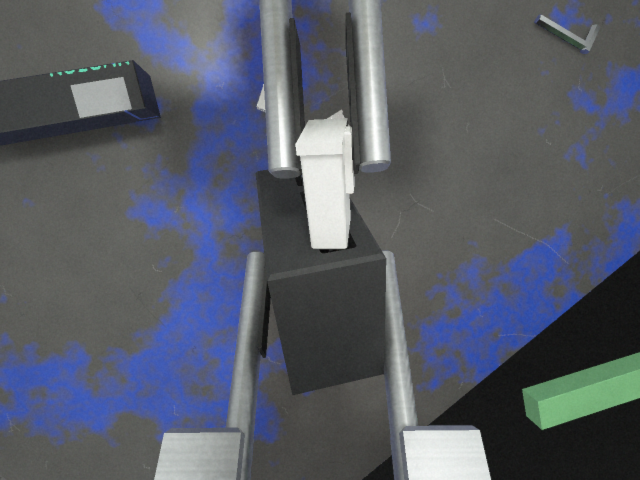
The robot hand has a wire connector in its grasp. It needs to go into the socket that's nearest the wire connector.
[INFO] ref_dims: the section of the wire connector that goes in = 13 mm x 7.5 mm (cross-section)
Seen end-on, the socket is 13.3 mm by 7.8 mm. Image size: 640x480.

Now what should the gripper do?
Twist the wire connector 19° counterclockwise, as seen from its rear end. Then guide it straight in.
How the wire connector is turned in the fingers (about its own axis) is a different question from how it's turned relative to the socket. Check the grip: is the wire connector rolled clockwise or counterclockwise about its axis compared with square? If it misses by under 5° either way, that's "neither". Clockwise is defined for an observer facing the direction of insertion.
Clockwise
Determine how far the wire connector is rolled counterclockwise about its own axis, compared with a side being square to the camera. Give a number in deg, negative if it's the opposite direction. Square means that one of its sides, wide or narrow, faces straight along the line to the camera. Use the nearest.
-8
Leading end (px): (332, 232)
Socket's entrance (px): (332, 233)
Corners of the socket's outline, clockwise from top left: (309, 222), (341, 216), (357, 247), (320, 254)
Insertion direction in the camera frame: [0.08, 0.83, 0.55]
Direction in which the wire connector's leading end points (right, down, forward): [0.08, 0.83, 0.55]
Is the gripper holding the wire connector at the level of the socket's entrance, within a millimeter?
Yes
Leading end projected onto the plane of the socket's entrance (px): (332, 233)
